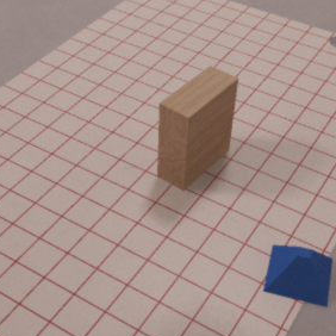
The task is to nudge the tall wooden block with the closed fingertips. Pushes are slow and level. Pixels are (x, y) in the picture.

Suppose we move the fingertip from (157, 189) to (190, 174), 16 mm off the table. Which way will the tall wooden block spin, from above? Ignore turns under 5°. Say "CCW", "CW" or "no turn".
CCW
